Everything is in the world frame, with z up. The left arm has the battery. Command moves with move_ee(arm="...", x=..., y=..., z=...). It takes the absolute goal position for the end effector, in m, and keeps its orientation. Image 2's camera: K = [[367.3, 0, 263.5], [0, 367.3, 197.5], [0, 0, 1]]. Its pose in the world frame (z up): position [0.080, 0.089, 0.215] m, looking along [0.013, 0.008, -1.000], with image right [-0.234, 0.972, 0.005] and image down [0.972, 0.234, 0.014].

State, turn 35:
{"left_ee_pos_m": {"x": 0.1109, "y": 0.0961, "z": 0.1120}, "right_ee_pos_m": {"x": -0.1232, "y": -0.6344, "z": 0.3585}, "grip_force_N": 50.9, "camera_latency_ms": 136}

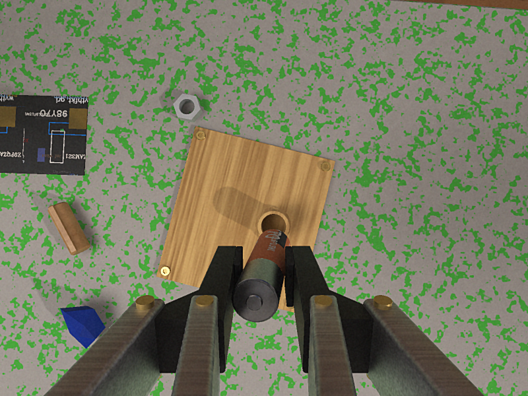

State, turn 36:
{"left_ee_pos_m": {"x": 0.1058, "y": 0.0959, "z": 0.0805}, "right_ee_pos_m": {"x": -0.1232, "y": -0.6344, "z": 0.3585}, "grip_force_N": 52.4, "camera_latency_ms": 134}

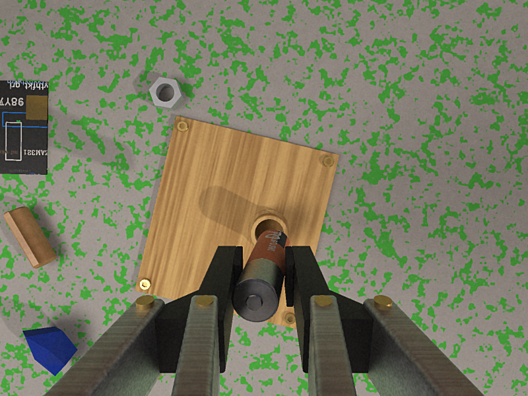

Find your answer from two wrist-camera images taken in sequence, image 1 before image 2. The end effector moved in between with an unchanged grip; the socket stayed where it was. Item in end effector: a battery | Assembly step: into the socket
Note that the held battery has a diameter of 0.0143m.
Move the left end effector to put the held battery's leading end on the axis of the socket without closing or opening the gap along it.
move_ee(arm="left", x=0.1051, y=0.0945, z=0.0805)
